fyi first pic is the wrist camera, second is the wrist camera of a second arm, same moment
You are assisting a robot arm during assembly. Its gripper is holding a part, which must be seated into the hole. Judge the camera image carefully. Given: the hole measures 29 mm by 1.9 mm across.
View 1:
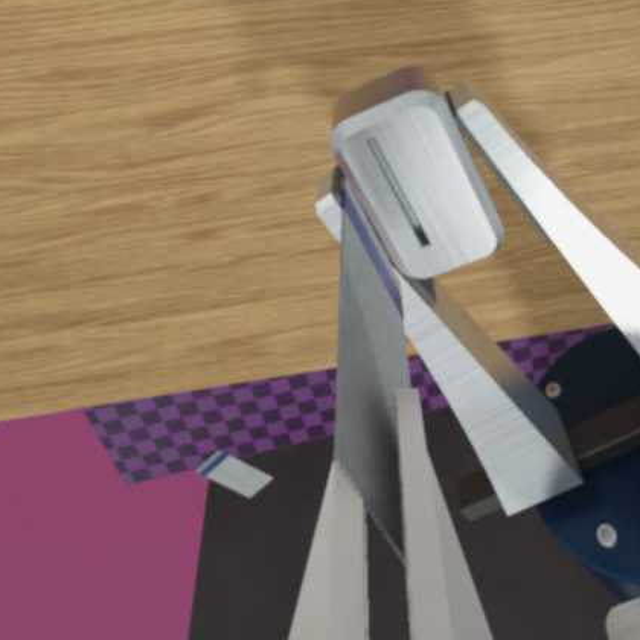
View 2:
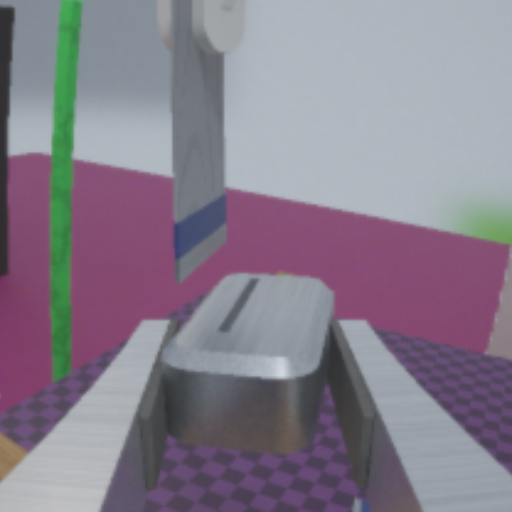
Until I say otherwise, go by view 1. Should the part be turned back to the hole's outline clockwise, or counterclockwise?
counterclockwise
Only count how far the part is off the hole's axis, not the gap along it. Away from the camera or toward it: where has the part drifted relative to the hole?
Away from it
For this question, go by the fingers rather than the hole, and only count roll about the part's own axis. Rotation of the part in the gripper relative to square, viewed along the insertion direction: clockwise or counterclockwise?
Counterclockwise
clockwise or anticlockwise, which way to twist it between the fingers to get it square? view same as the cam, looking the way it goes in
clockwise
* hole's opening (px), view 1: (399, 195)
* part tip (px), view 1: (372, 232)
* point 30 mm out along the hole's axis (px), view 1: (413, 302)
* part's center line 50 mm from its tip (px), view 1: (386, 504)
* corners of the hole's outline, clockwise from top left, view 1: (365, 142), (373, 138), (430, 244), (422, 247)
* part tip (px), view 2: (203, 259)
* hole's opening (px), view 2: (240, 301)
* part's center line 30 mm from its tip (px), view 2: (201, 95)
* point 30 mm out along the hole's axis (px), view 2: (239, 140)
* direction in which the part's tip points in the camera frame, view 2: [0.00, 0.97, 0.23]
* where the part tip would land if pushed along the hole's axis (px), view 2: (204, 300)
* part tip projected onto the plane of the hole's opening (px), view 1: (371, 209)
